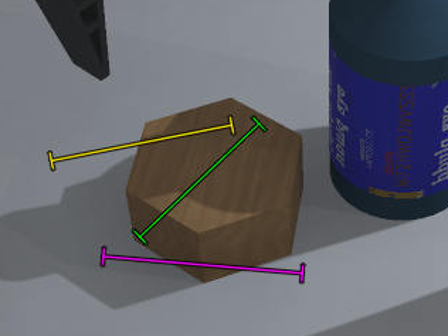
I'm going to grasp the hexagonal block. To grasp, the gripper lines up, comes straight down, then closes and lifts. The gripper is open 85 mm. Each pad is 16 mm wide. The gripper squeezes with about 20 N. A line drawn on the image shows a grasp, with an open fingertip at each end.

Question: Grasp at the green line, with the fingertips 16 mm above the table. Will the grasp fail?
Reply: No.
